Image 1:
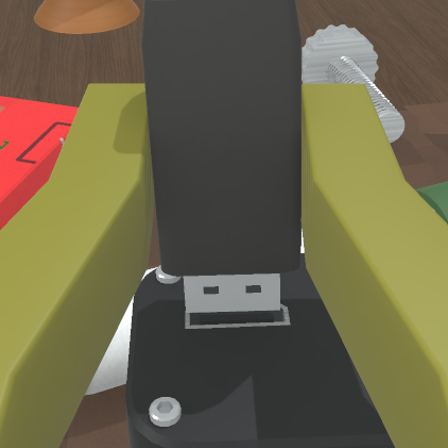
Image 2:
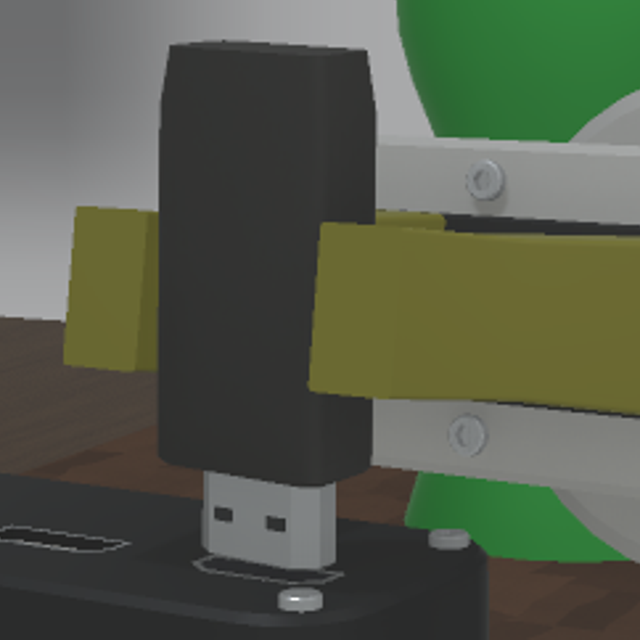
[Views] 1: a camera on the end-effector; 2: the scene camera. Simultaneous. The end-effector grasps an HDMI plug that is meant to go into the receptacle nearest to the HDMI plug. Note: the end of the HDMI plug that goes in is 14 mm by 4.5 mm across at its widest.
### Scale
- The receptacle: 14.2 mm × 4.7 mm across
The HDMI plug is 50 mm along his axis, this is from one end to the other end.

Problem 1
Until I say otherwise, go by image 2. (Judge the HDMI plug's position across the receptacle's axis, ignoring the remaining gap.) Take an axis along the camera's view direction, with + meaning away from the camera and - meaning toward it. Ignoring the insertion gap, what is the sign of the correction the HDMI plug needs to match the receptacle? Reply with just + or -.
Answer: +
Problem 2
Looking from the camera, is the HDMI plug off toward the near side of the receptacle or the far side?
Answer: Near side
